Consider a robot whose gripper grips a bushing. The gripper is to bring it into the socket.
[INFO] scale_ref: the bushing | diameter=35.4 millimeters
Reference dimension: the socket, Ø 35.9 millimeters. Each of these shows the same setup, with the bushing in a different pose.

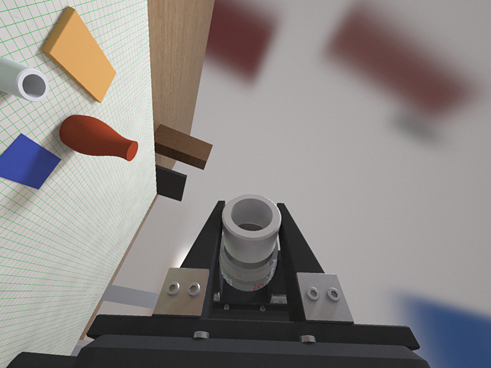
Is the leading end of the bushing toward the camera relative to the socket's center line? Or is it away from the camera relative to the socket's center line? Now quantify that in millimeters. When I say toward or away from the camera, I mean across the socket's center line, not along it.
0.0 mm
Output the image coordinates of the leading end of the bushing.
[249, 237]
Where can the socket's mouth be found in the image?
[249, 243]

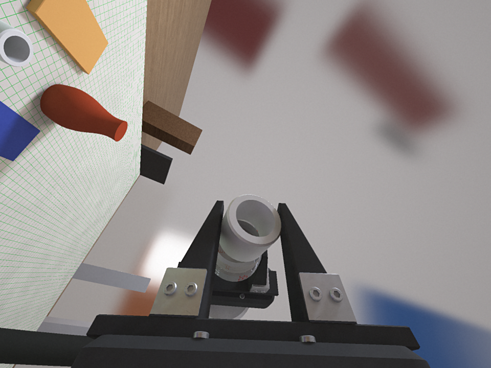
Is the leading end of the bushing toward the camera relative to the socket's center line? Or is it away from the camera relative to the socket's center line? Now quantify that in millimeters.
Toward, 4.4 mm
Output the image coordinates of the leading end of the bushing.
[242, 235]
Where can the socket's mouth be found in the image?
[238, 239]

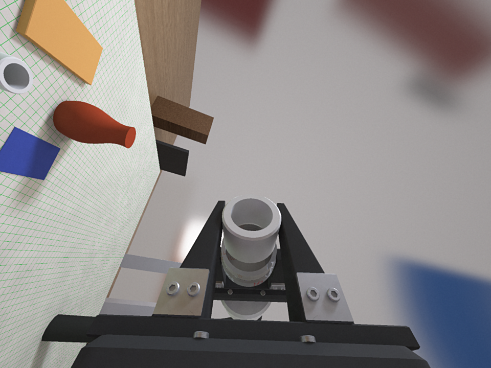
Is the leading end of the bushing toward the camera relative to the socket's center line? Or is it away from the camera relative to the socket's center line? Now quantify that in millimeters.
Toward, 0.1 mm
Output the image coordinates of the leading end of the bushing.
[249, 237]
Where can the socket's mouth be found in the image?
[248, 245]

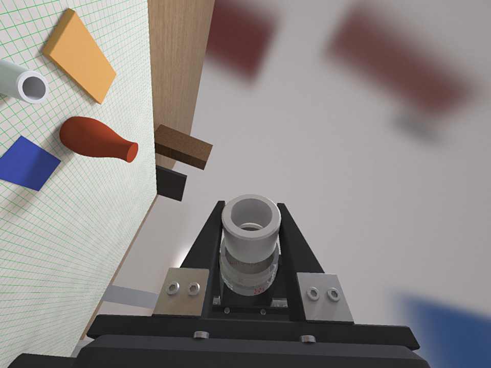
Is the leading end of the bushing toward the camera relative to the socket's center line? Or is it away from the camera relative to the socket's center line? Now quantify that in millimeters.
Away, 2.2 mm
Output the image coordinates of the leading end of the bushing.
[250, 237]
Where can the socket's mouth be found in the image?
[249, 248]

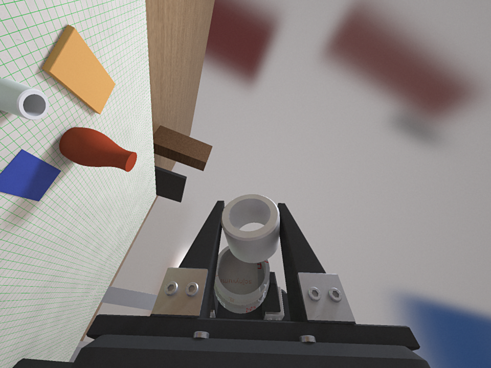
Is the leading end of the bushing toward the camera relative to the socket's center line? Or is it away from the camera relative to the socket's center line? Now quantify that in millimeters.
Away, 9.1 mm
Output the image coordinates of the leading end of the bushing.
[253, 237]
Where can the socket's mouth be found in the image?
[241, 267]

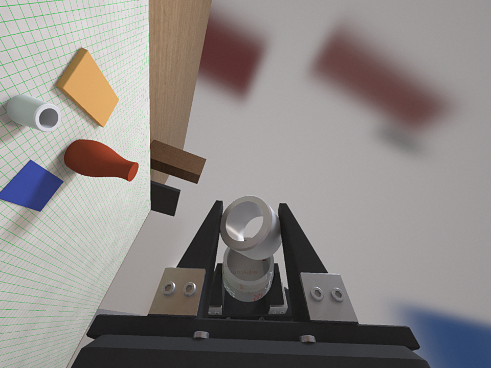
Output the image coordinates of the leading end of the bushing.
[259, 233]
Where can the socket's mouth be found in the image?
[248, 258]

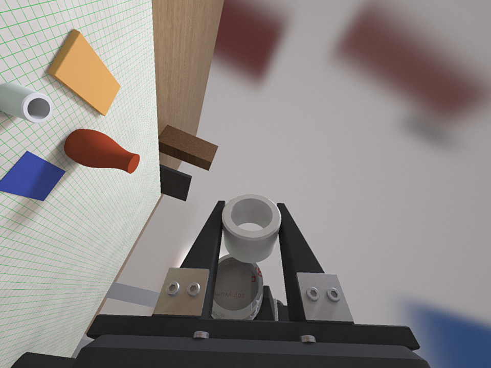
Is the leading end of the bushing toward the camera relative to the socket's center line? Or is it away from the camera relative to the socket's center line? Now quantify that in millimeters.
Away, 16.4 mm
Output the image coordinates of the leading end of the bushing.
[249, 237]
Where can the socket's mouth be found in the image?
[234, 280]

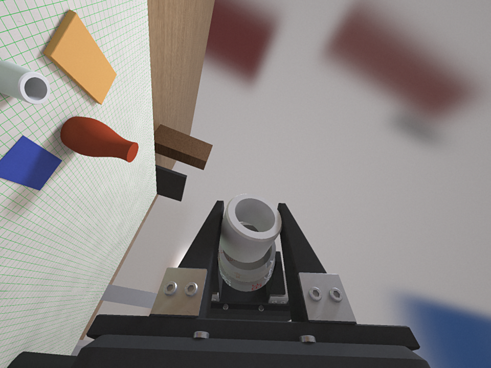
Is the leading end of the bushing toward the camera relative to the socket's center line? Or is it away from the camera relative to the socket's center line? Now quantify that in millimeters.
Toward, 0.8 mm
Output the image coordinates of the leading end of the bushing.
[244, 236]
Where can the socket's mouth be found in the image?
[247, 245]
